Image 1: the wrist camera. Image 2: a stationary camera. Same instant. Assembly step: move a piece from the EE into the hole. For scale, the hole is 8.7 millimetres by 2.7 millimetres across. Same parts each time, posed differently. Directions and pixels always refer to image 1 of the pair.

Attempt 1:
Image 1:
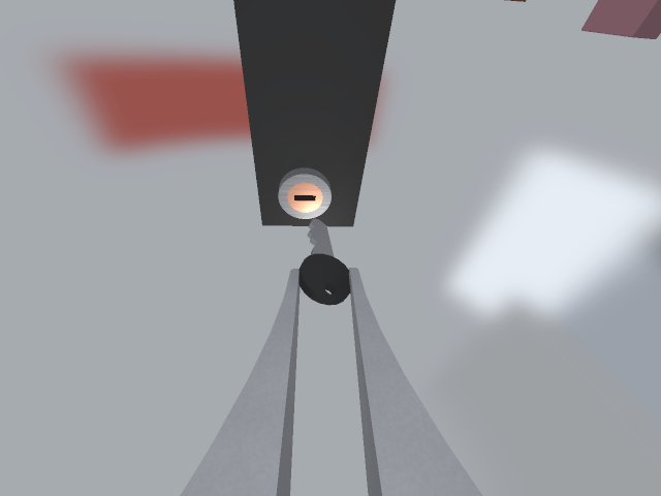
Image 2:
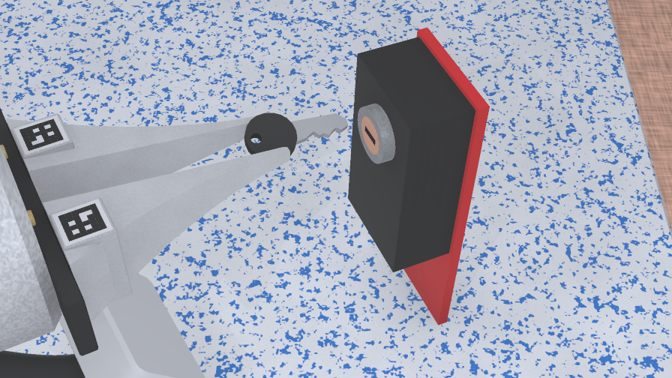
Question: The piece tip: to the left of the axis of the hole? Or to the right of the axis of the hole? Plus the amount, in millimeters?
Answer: right, 4 mm

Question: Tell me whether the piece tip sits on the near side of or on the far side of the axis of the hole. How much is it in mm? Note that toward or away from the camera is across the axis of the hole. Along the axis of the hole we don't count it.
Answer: far side, 6 mm

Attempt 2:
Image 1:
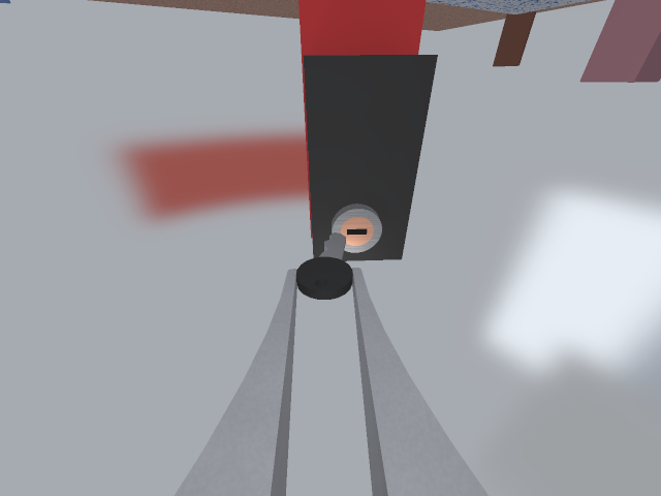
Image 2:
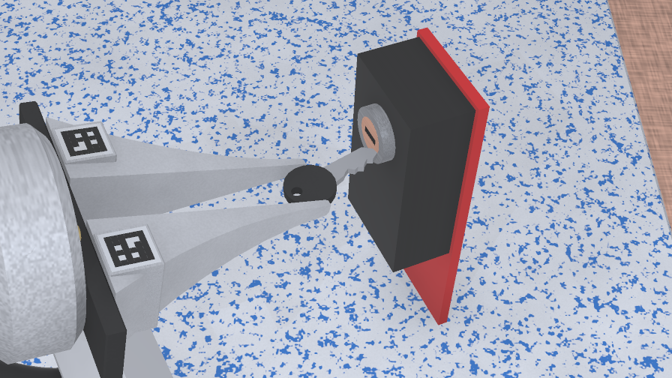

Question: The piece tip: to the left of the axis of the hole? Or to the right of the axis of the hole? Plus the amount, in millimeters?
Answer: left, 9 mm

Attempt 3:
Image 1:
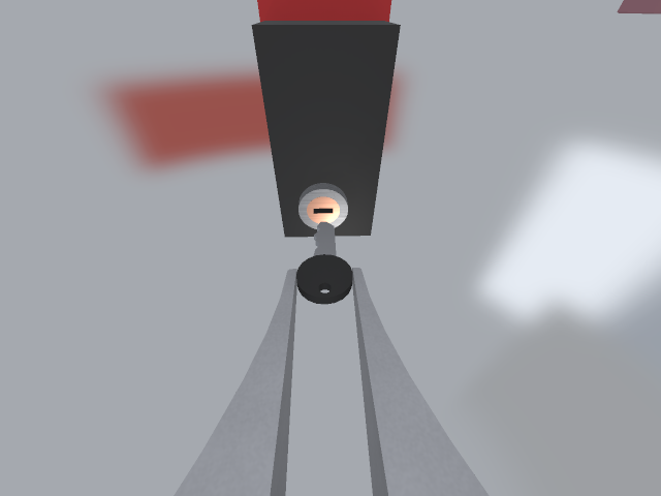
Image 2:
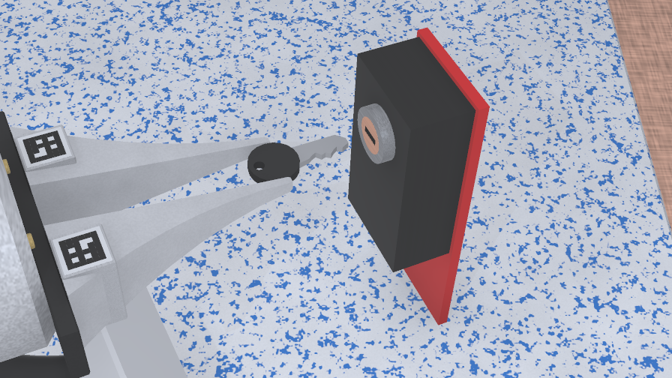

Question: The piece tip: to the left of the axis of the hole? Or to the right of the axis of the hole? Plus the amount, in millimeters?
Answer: 0 mm

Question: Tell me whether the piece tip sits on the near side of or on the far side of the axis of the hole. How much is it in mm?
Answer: 0 mm

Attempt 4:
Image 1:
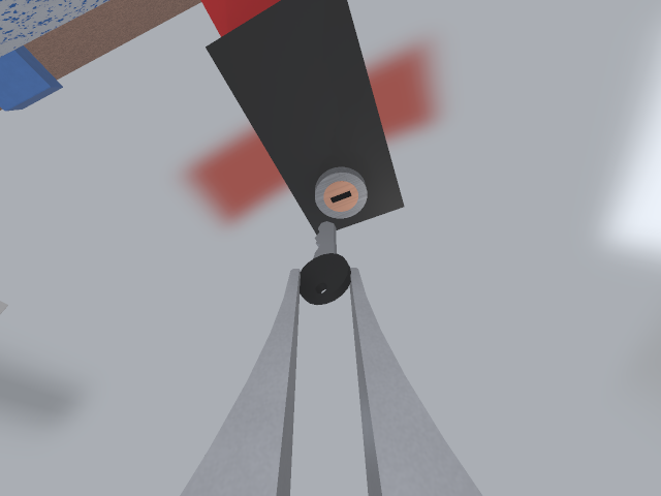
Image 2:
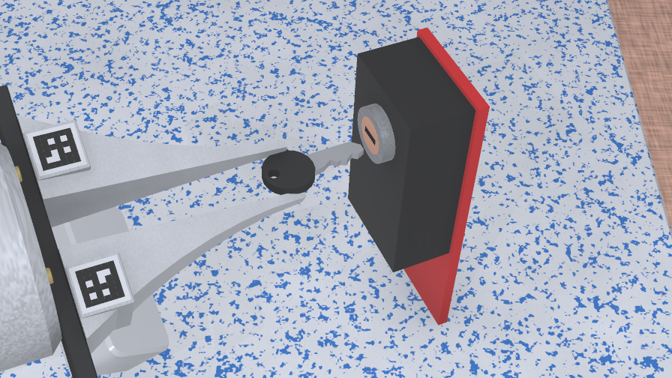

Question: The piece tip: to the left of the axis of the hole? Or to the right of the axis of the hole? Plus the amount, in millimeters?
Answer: left, 7 mm

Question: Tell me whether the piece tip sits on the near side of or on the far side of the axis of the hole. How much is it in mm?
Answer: far side, 8 mm

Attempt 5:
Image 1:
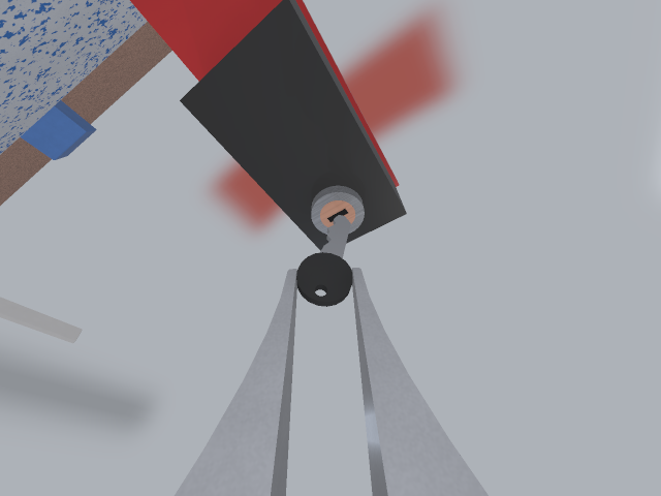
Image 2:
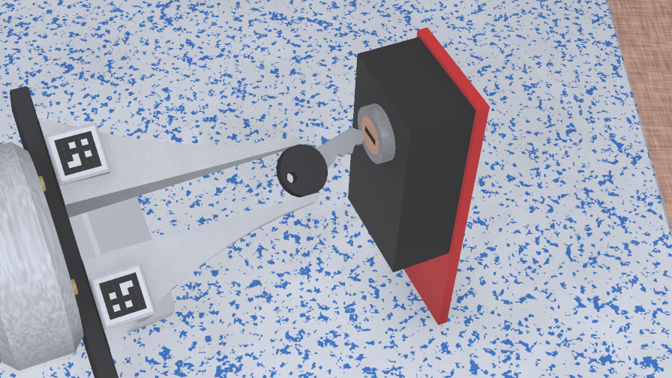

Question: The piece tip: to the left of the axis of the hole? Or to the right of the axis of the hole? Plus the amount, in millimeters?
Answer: right, 1 mm

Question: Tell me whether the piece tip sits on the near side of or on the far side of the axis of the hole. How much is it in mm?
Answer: near side, 1 mm
